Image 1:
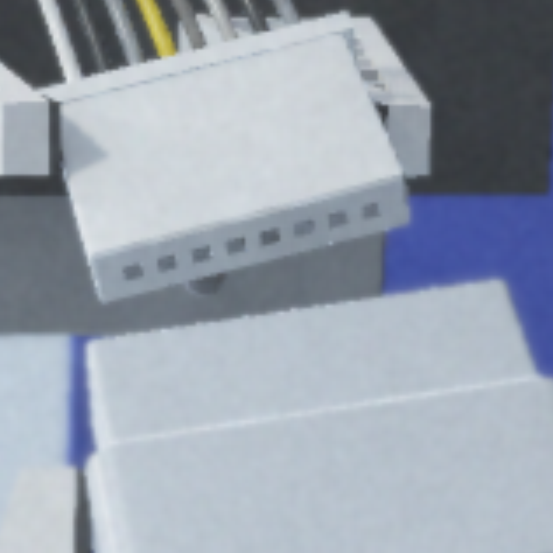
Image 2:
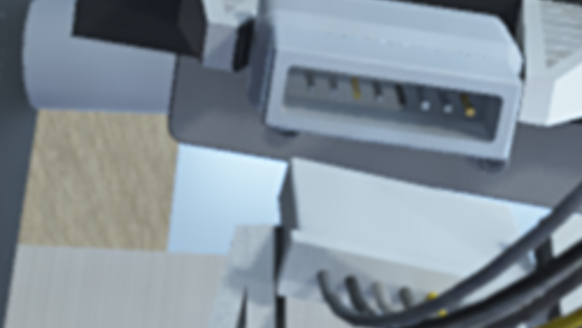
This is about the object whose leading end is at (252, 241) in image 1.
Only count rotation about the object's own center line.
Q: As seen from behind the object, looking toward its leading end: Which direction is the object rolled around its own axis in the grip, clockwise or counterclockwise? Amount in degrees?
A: 16.5° clockwise
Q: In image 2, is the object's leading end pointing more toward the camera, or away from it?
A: away
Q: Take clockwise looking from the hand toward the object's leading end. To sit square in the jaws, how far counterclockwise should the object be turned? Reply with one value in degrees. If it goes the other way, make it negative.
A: 16.5
